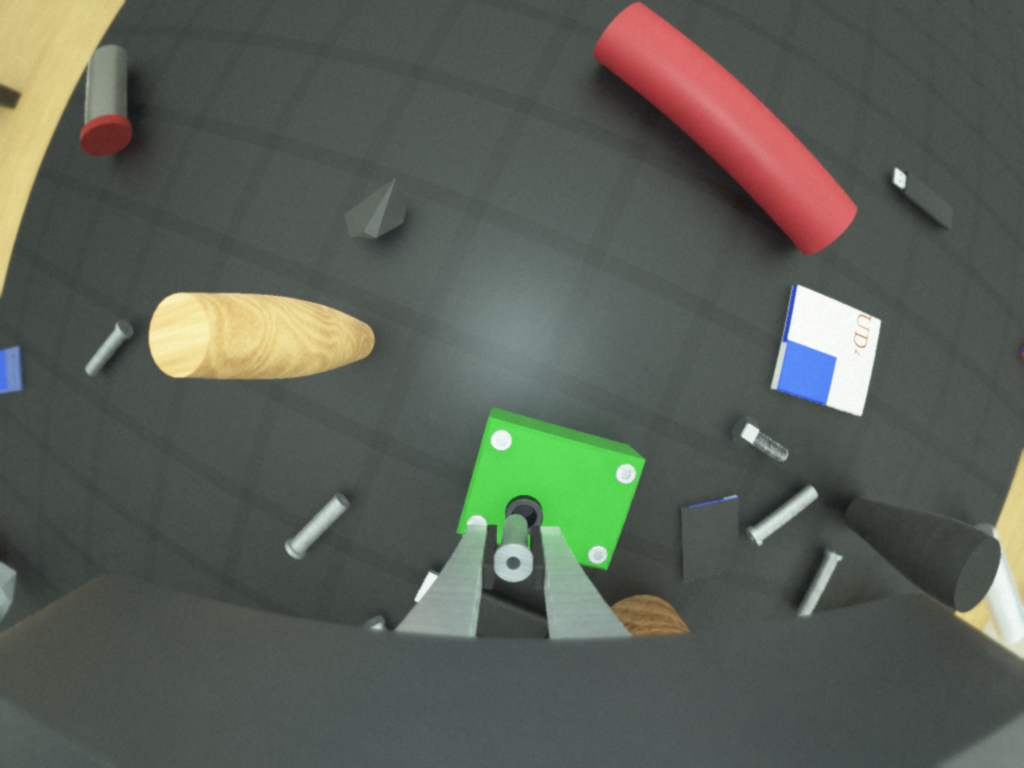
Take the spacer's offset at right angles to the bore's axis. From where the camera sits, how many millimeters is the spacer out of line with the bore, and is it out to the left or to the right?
2.5 mm, to the left
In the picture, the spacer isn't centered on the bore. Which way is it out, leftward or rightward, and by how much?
Leftward, 2.5 mm
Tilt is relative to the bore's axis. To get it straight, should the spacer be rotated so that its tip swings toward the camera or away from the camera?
Toward the camera
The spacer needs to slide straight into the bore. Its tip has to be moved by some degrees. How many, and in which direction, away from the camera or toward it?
5 degrees, toward the camera.
